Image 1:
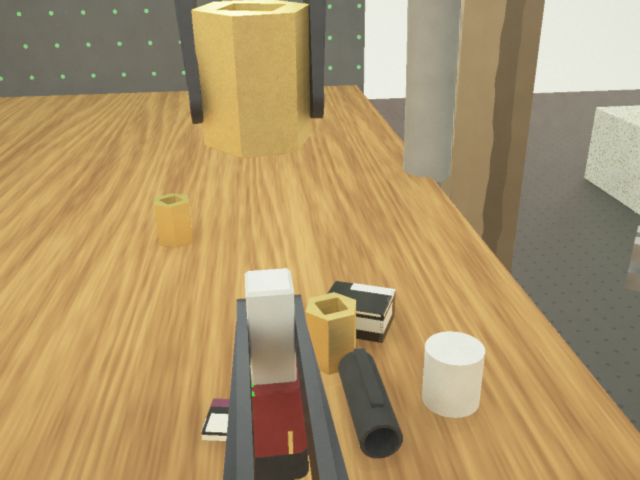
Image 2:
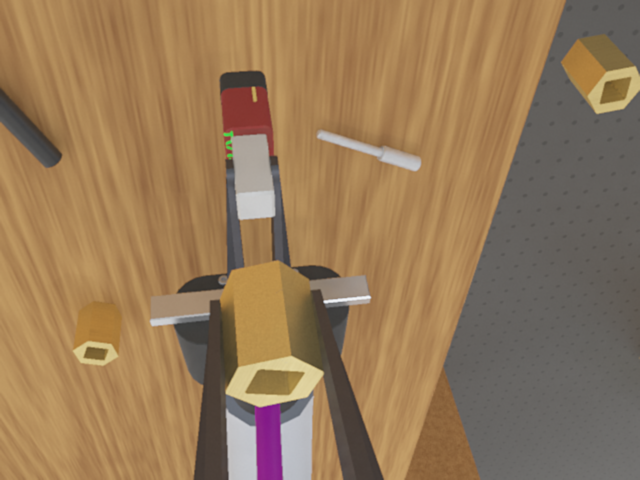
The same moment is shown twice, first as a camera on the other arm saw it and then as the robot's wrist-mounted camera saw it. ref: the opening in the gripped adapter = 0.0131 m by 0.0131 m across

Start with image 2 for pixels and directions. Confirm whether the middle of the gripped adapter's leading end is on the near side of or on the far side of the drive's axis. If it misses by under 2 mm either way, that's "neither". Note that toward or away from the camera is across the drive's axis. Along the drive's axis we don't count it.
Near side
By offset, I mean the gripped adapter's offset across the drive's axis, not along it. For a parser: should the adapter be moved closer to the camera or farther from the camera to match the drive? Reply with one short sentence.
It should be moved farther from the camera.
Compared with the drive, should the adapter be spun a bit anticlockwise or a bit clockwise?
anticlockwise
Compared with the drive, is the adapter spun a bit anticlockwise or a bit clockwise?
clockwise
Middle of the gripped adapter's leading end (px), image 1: (259,140)
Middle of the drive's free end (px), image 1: (268,279)
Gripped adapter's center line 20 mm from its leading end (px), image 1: (254,57)
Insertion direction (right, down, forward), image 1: [0.01, 0.88, 0.47]
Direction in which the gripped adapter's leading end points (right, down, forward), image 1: [0.01, 0.88, 0.47]
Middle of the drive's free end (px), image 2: (256,207)
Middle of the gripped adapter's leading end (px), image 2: (264,288)
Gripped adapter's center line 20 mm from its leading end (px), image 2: (270,346)
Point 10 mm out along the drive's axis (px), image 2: (258,228)
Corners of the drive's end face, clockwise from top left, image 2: (239,197), (271,194), (272,216), (241,219)
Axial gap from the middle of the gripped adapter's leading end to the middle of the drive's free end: 38 mm
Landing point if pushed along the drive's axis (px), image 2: (254,197)
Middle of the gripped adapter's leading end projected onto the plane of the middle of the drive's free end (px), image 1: (266,271)
